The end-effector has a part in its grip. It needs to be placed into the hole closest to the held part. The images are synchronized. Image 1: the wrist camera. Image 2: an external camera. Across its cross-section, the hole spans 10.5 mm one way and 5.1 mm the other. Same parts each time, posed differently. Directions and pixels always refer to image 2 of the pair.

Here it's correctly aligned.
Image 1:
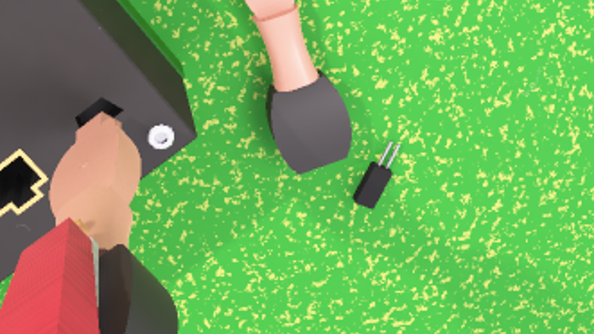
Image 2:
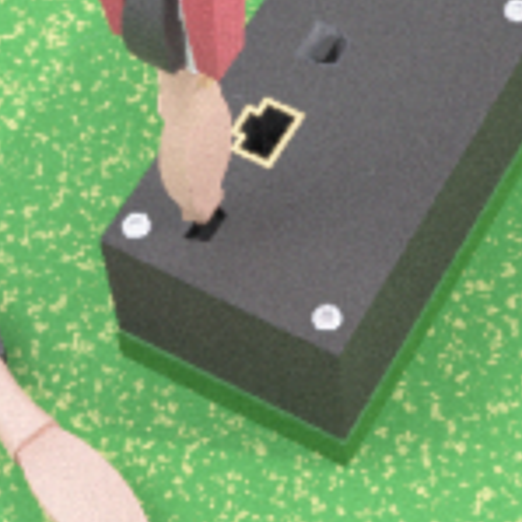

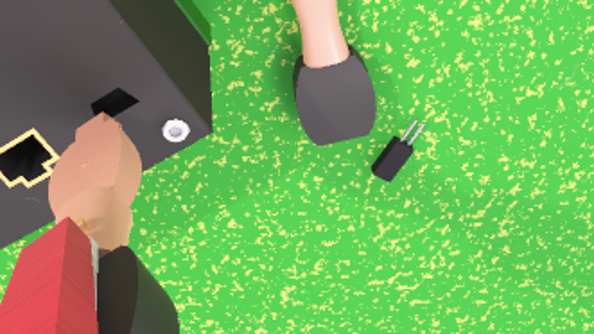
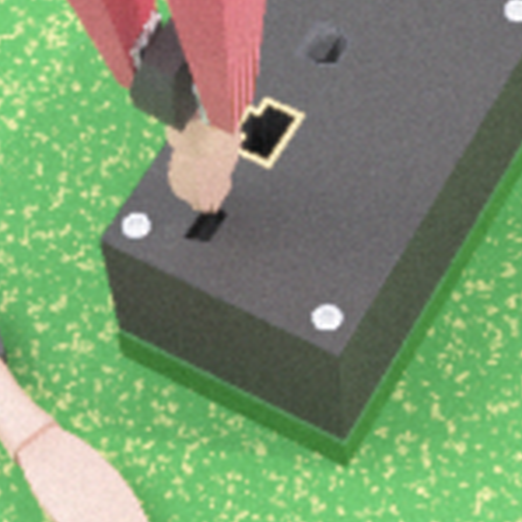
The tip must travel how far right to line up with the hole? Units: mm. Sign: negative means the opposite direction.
-2
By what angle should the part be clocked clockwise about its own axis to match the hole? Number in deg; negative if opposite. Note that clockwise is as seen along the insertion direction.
-1
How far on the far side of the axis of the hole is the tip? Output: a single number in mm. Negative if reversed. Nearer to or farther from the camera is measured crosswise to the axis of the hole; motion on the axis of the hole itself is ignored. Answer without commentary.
3
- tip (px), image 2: (214, 195)
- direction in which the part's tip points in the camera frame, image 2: [0.03, 0.39, 0.92]
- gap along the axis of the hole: 5 mm

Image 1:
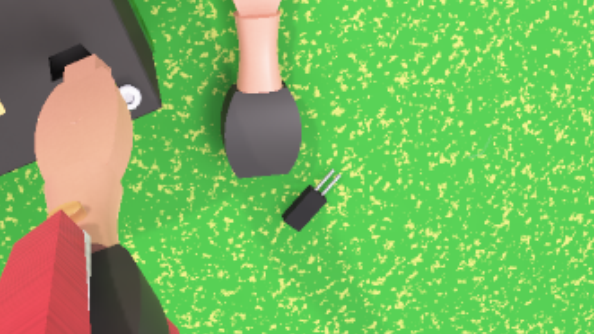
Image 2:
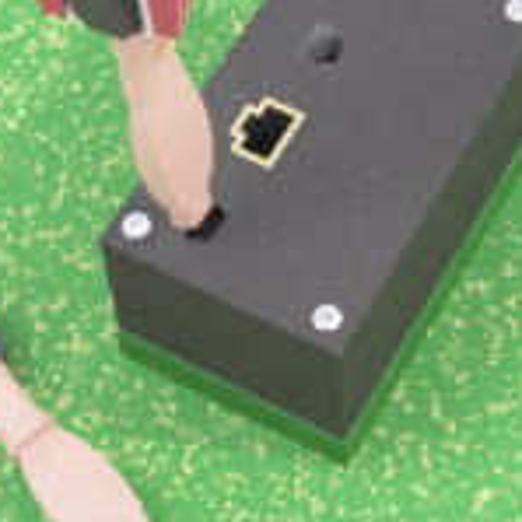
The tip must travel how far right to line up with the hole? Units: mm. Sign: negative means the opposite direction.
2
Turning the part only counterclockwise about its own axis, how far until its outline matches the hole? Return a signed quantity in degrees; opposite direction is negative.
-1
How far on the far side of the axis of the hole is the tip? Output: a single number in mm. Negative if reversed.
-3
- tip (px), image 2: (195, 213)
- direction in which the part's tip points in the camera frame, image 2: [0.15, 0.68, 0.72]
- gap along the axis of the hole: 9 mm

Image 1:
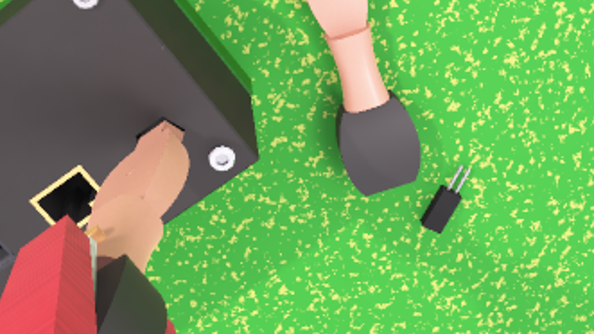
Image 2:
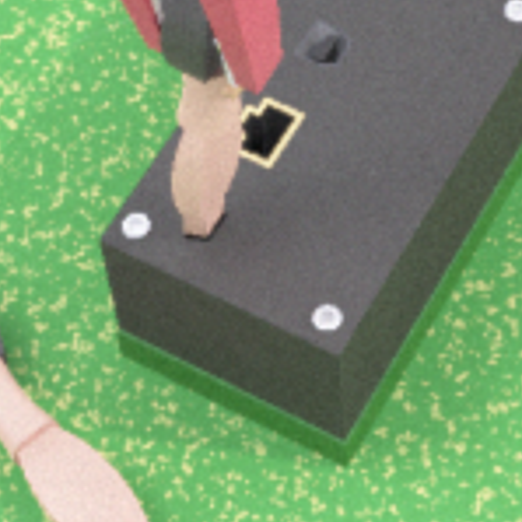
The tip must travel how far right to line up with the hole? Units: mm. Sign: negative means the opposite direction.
0
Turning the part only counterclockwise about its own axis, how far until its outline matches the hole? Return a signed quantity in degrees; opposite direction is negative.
0
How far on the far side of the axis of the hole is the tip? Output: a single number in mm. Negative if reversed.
-1
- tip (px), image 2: (205, 220)
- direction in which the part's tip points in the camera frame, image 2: [-0.06, 0.59, 0.81]
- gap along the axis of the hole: 4 mm
